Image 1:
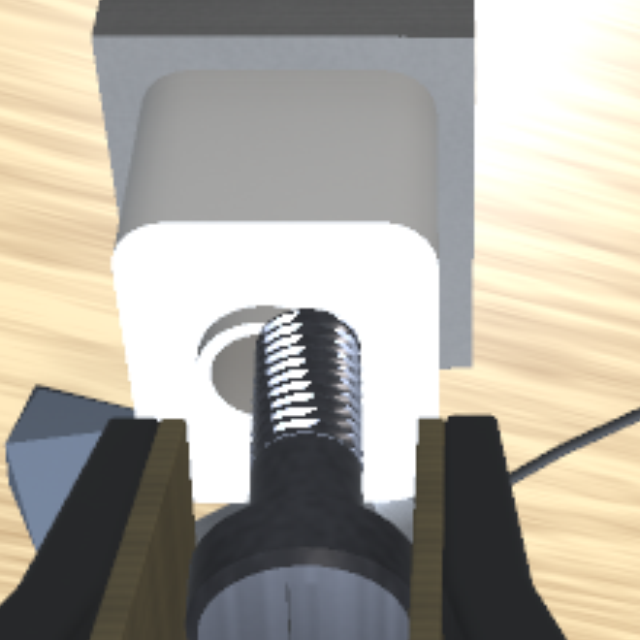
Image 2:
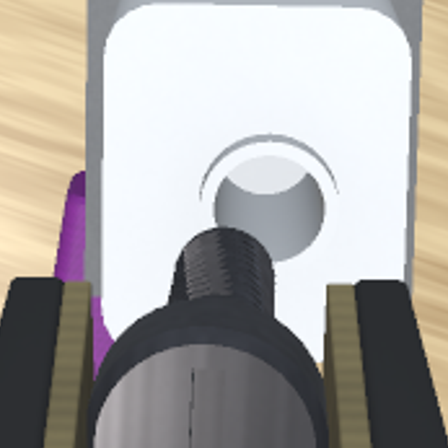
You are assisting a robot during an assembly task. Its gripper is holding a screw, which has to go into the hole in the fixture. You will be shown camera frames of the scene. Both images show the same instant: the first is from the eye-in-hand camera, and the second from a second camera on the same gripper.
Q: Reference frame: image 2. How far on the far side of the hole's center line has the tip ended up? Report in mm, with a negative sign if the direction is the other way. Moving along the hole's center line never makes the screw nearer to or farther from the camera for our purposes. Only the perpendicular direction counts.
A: 6
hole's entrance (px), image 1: (267, 376)
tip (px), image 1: (307, 346)
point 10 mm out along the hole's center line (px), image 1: (261, 449)
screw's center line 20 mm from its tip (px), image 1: (306, 499)
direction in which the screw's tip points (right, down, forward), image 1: [-0.07, -0.69, 0.72]
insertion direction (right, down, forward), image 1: [-0.04, -0.69, 0.72]
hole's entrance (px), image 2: (269, 209)
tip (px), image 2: (224, 273)
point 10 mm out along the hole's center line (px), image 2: (271, 246)
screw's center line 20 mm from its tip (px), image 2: (214, 362)
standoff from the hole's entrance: 2 mm
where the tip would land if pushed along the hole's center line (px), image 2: (224, 265)
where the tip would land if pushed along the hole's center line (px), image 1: (308, 330)
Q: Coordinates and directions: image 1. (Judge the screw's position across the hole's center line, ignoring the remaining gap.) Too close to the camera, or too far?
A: Too close.
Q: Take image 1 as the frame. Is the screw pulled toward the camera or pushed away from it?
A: pulled
